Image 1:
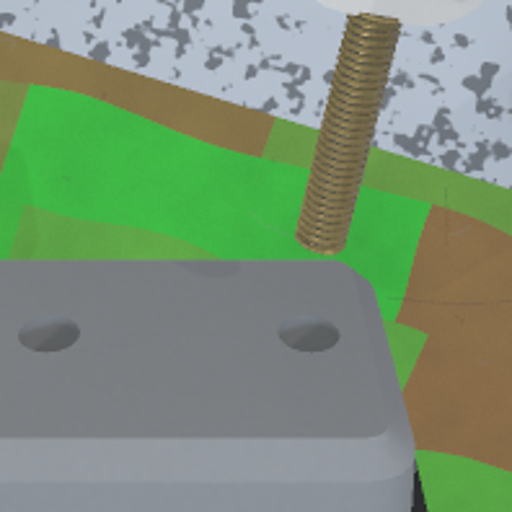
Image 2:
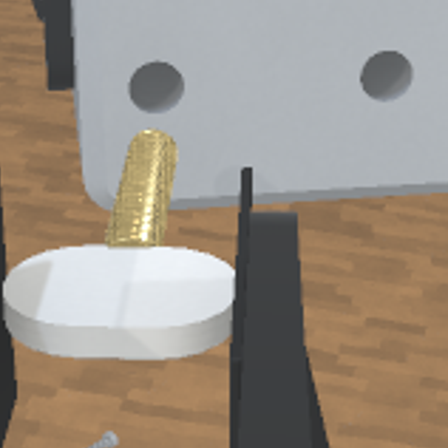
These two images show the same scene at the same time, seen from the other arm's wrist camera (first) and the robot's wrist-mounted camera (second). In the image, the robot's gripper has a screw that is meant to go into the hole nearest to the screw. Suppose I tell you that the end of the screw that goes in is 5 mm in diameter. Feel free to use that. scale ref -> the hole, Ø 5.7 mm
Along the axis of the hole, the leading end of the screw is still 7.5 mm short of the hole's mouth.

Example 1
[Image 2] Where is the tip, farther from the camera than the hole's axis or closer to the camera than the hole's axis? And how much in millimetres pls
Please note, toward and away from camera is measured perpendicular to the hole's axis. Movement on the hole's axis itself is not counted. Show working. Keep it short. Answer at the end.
Image 2: tip at [153, 151], hole at [156, 87]
Image 1: tip at [319, 241], hole at [308, 333]
Let g be the gap along the axis, d the offset away from image 2's camera, and s the offset to the right in image 2
s ≈ -1.9 mm
In image 2 it looks 5.9 mm out along the axis: 0.36 g + 0.93 d + 0.02 s = 5.9
In image 1 it looks 8.4 mm out along the axis: 0.82 g + 0.54 d - 0.19 s = 8.4
Solving: g = 7.5 mm, d = 3.5 mm
Answer: farther, 3.5 mm
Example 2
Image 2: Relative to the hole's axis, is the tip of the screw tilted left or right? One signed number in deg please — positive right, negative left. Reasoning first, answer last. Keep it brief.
Tip at [153, 151]
30 mm back along its center line: [121, 301]
If it were straight, that would be at [190, 297]
The difference has a component of 67.2 px left
At about 12.69 px/mm, that's 67.2 / 12.69 = 5.3 mm
Its tail end leans asin(5.3 / 30) = 10° that way, so its tip points right
Answer: 10
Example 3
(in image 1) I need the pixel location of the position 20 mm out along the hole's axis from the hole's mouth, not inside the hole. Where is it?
[316, 139]
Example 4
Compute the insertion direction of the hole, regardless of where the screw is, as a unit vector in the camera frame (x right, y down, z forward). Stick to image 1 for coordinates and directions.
[0.00, 0.94, 0.33]
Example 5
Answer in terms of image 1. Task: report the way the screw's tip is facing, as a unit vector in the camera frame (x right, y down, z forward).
[-0.18, 0.93, 0.32]
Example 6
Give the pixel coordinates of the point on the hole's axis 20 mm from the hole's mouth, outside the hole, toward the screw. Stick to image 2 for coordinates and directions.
[178, 164]
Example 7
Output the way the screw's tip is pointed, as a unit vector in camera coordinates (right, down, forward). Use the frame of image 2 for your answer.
[0.00, -0.49, 0.87]
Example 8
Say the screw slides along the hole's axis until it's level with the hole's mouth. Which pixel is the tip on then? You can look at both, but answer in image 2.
[146, 123]
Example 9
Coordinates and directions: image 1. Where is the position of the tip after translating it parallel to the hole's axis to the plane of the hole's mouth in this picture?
[316, 309]
